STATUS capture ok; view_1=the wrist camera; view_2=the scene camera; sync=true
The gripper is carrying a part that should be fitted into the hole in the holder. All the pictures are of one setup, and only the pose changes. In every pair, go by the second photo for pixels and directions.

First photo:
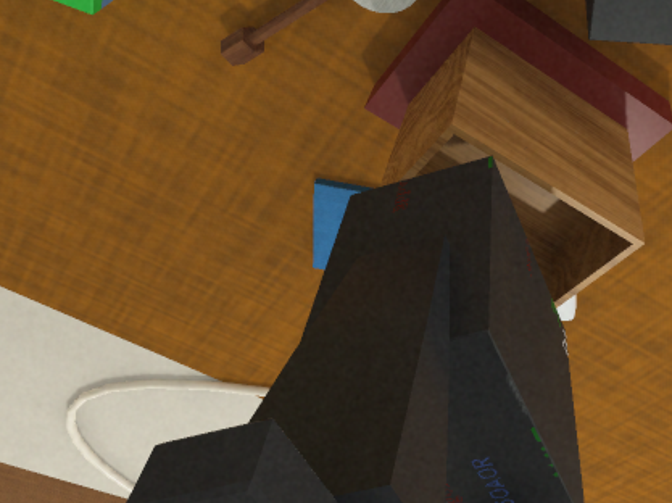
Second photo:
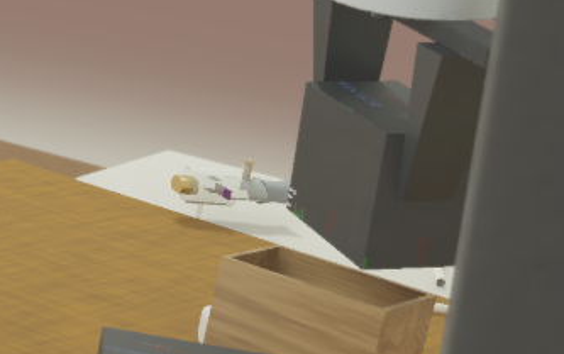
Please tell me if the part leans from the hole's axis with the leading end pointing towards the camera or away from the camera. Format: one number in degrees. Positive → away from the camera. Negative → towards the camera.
+7
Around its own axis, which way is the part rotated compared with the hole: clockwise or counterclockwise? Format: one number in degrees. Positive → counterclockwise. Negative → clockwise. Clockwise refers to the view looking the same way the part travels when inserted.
-35
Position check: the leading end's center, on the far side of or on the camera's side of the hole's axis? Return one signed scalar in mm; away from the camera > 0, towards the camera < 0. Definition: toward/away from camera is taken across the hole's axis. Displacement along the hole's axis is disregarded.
-1.9
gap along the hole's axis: 15.7 mm

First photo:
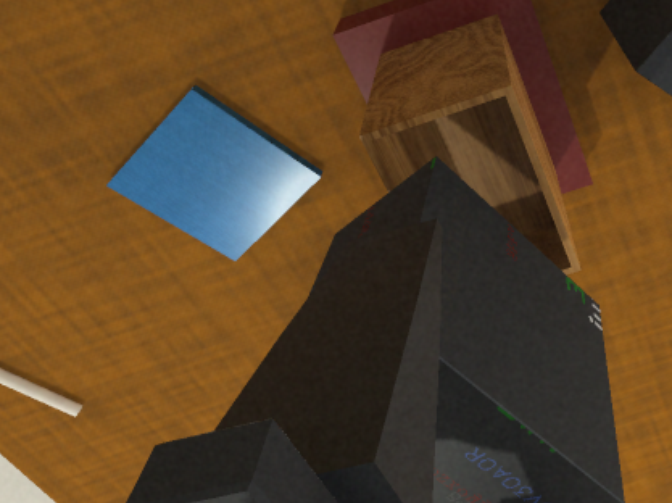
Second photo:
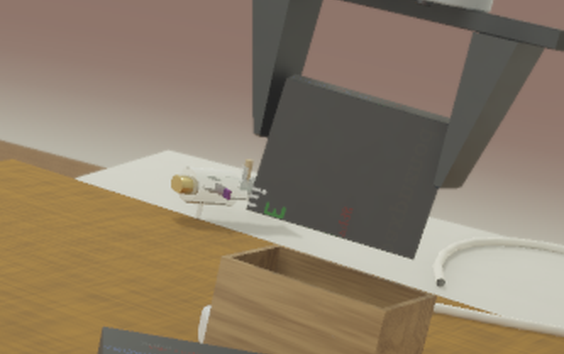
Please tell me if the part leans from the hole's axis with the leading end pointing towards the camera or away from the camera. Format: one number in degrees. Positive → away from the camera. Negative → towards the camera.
-5
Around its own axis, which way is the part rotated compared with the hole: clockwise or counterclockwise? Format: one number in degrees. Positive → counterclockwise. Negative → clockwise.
+23
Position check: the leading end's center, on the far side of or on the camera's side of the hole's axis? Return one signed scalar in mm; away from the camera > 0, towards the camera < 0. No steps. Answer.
+6.1
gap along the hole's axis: 14.2 mm

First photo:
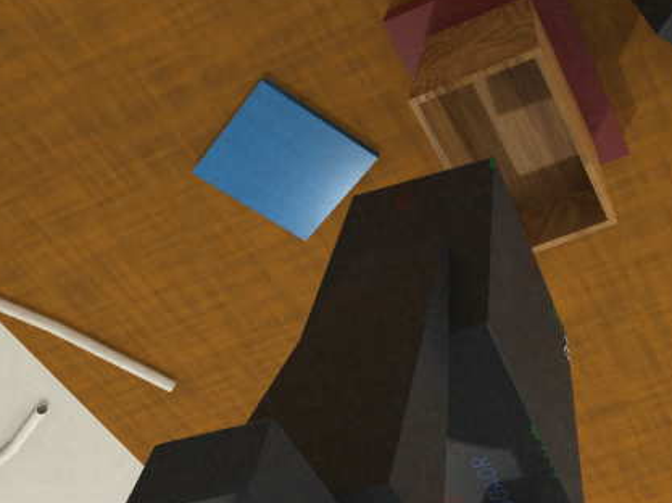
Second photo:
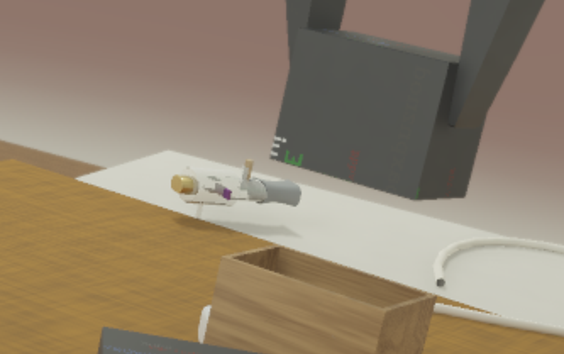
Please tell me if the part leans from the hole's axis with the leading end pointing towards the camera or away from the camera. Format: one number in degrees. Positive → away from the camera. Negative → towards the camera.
-3
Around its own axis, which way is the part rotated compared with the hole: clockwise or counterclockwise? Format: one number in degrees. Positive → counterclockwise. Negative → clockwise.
-5
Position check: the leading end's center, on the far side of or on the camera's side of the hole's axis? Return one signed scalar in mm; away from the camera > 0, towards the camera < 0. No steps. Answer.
+14.8
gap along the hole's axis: 30.9 mm

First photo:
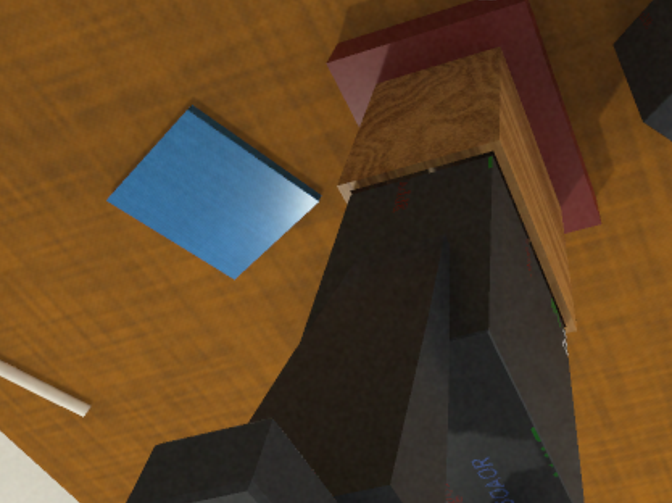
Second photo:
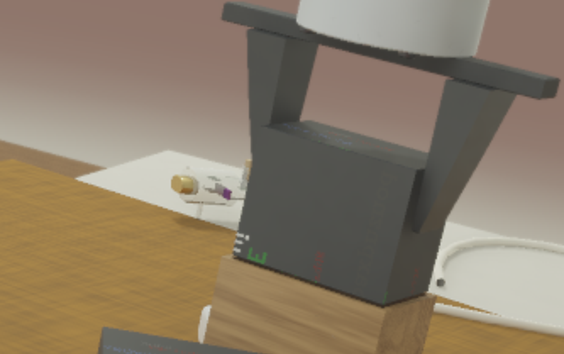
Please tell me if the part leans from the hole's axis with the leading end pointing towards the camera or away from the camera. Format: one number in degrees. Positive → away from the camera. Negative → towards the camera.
0
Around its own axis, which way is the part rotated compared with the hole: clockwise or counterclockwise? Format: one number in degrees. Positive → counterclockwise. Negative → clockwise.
0
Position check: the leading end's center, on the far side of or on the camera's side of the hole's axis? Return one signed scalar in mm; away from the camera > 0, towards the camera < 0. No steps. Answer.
0.0
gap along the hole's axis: 0.9 mm

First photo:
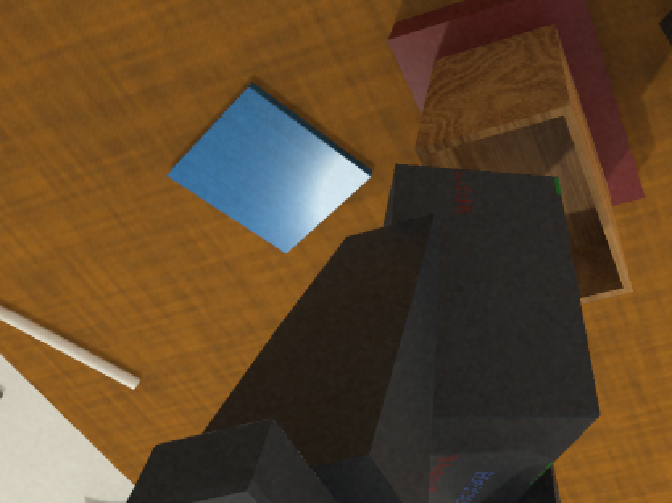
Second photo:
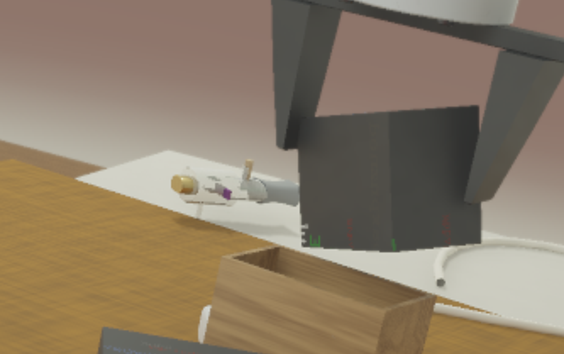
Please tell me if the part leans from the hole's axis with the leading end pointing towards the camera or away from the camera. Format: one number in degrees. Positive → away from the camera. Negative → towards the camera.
-8
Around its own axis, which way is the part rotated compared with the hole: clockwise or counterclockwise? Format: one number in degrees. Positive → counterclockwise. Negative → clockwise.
-32
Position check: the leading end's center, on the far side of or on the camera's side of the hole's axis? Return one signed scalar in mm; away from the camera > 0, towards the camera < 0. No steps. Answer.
+9.5
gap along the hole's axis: 11.9 mm

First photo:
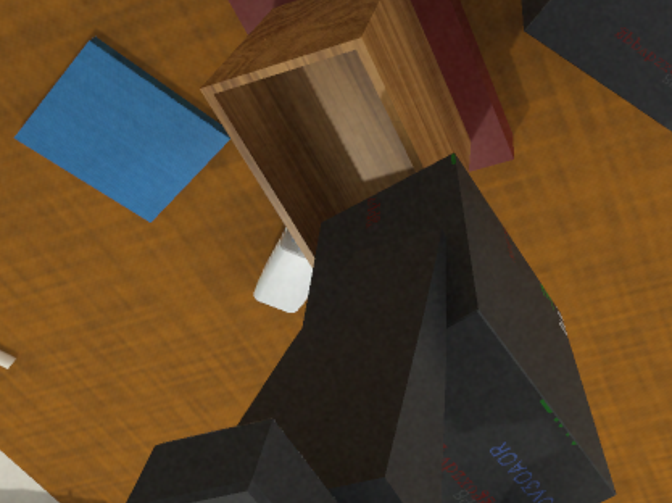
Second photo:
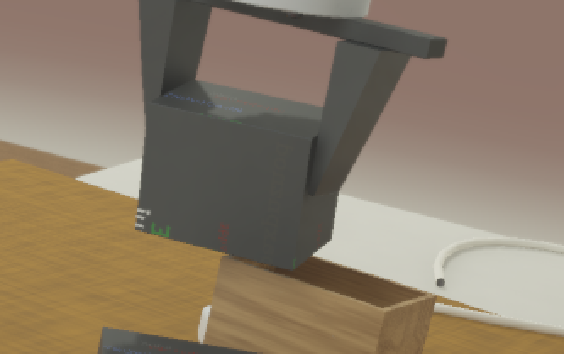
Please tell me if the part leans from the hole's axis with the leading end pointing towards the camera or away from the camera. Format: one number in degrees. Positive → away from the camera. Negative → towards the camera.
+8
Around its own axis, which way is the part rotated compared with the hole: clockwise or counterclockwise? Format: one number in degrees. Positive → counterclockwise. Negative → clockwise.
+8
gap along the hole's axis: 7.3 mm
